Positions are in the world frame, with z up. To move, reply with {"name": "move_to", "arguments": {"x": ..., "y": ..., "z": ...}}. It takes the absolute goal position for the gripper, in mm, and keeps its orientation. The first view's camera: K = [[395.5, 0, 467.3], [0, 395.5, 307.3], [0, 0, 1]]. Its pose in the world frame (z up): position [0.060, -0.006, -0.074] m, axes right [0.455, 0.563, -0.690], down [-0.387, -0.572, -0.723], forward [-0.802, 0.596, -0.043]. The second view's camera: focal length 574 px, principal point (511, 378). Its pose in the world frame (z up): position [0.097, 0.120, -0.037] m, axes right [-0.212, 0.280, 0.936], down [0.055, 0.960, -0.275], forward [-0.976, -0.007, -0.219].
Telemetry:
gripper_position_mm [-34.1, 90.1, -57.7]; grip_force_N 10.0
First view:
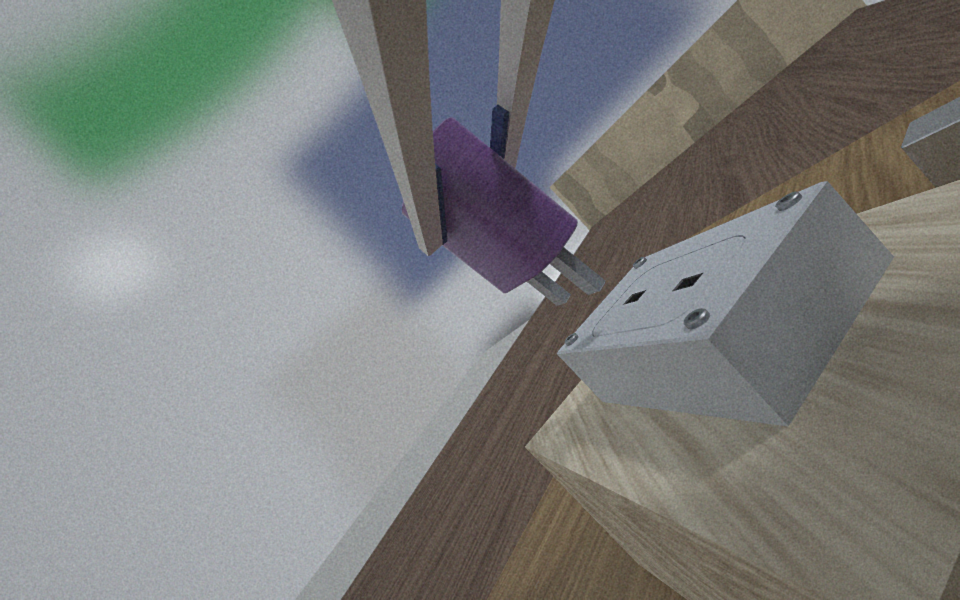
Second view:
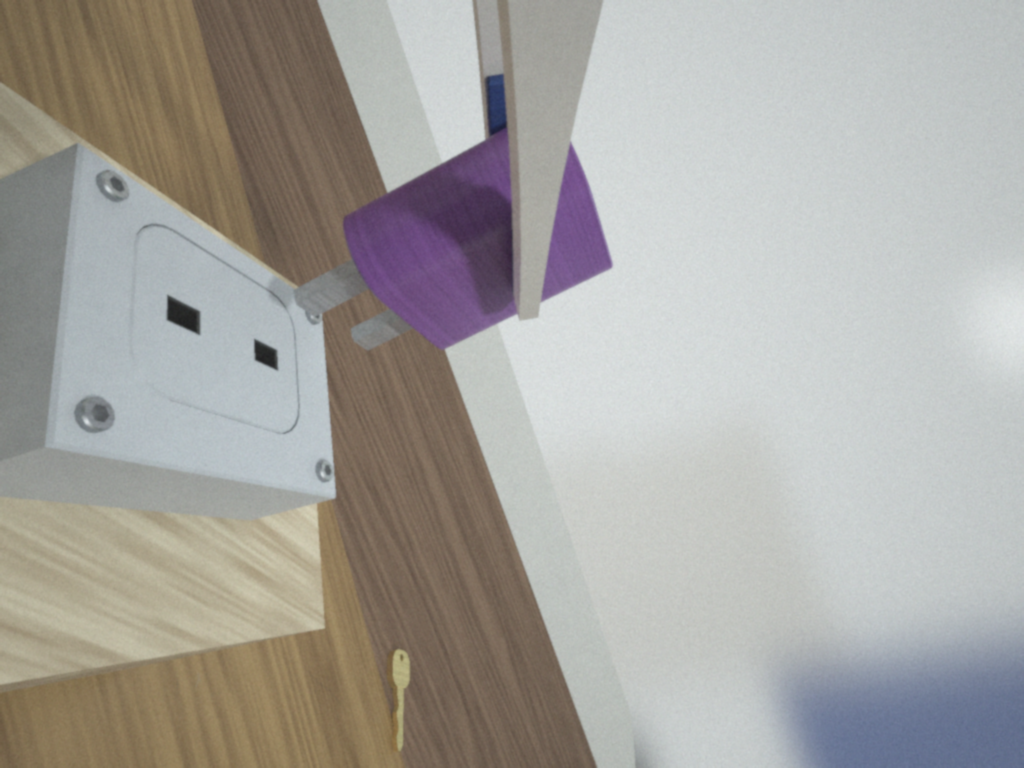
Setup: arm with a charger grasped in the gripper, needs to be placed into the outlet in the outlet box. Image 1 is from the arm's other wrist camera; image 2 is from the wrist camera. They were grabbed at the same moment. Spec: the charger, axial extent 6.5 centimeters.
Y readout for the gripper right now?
90.1 mm
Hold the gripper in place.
{"name": "move_to", "arguments": {"x": -34.1, "y": 90.1, "z": -57.7}}
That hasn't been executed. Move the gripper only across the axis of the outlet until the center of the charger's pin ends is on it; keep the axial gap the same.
{"name": "move_to", "arguments": {"x": -11.9, "y": 90.4, "z": -57.7}}
